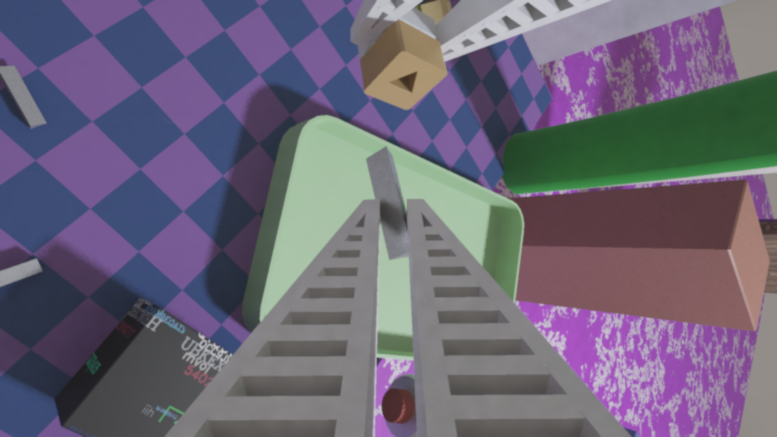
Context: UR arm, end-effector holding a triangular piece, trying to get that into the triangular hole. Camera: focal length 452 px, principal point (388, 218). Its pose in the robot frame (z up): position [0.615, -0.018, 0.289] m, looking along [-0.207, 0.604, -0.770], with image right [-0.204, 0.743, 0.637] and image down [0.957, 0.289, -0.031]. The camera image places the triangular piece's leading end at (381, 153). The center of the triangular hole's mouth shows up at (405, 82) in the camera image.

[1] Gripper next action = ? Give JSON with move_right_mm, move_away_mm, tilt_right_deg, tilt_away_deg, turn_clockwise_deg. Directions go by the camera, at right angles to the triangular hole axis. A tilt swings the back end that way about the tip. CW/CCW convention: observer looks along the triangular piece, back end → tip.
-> {"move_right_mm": 10.4, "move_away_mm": 5.5, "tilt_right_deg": -4, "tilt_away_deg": -11, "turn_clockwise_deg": 23}

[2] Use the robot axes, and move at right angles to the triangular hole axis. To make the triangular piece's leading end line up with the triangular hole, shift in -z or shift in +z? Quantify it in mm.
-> +z, 3.5 mm

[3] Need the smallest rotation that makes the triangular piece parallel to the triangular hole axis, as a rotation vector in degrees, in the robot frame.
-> [4, -4, -10]

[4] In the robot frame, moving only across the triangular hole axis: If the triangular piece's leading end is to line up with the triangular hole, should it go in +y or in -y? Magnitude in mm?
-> +y, 11.0 mm

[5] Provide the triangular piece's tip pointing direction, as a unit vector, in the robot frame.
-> [-0.91, -0.29, -0.30]

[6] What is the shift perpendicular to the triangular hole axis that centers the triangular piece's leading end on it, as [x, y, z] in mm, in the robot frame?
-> [-2.7, 11.0, 3.5]
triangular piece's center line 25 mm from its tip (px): (402, 239)
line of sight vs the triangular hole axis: 49.1°
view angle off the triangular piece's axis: 67.4°
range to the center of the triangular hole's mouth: 14.8 cm
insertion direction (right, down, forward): [-0.13, -0.90, 0.42]
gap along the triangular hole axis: 27.8 mm
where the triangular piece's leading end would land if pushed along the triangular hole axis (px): (370, 76)
